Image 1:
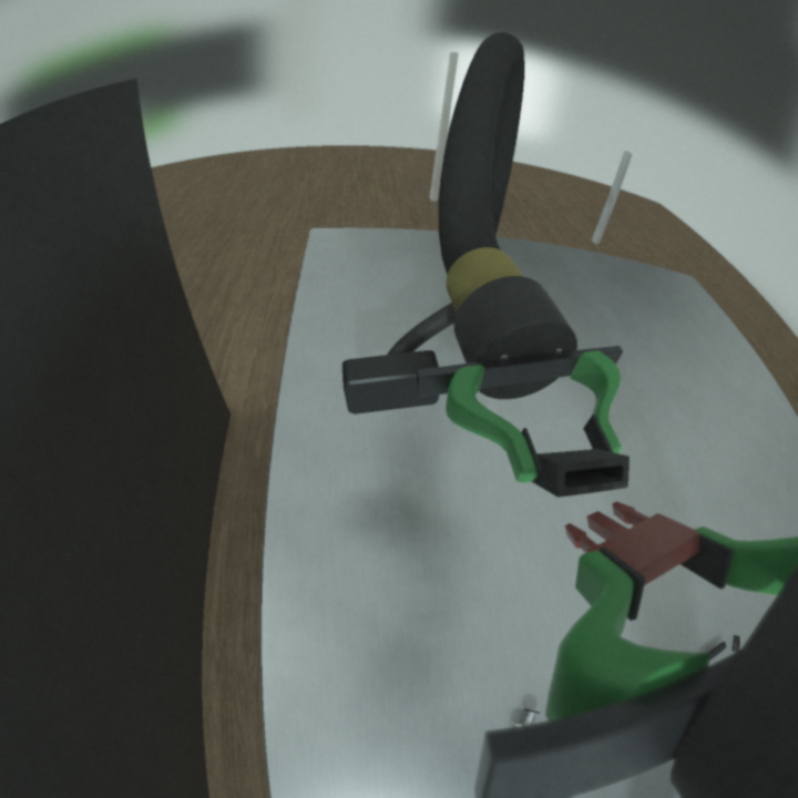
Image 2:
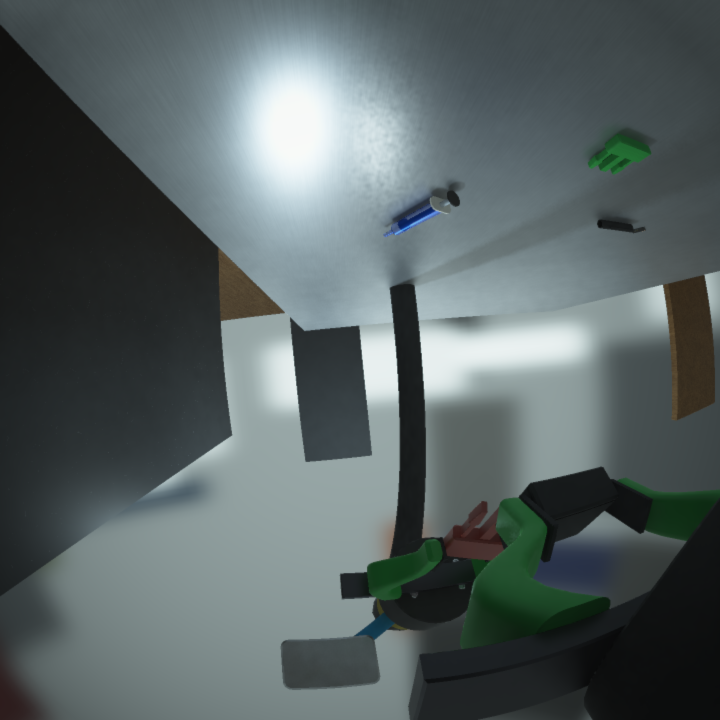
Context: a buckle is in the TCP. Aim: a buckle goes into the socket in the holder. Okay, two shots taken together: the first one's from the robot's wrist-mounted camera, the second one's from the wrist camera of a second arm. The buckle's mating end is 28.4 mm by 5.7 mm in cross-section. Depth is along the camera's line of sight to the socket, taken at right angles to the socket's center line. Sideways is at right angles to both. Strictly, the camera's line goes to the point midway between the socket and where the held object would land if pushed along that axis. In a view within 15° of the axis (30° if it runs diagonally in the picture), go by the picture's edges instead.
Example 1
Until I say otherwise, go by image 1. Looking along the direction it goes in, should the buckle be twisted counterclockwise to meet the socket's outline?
No.
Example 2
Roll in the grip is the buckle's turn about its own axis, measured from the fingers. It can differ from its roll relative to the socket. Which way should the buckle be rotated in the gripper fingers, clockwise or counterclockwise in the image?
Clockwise
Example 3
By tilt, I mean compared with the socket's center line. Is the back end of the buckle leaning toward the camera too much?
Yes
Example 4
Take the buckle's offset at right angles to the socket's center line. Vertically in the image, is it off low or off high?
Low
